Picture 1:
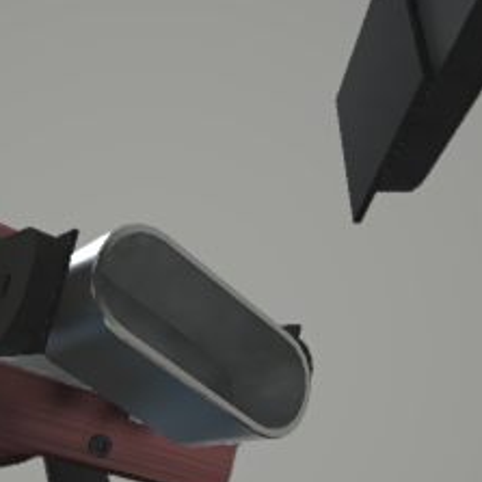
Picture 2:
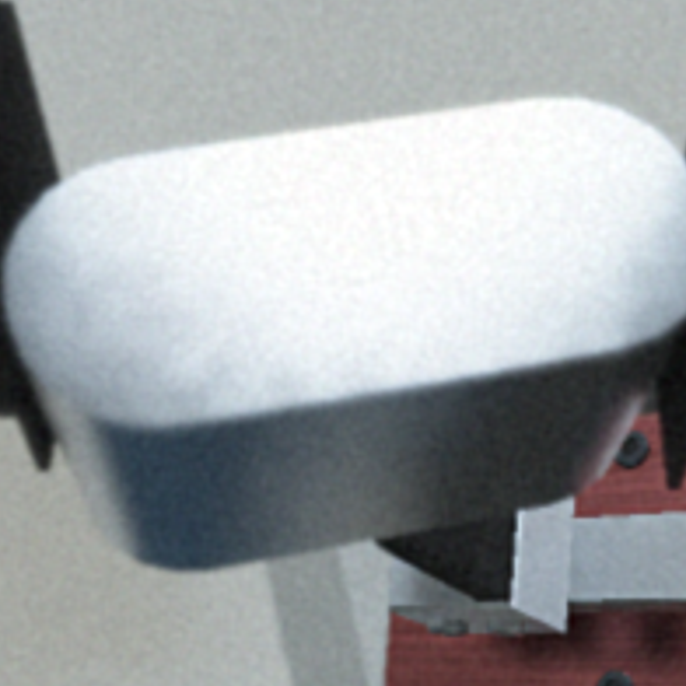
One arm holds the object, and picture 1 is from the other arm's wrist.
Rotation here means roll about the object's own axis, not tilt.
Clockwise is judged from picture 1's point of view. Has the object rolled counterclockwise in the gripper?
No
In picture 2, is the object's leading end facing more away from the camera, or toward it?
Away
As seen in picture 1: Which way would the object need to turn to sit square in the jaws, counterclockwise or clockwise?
Counterclockwise
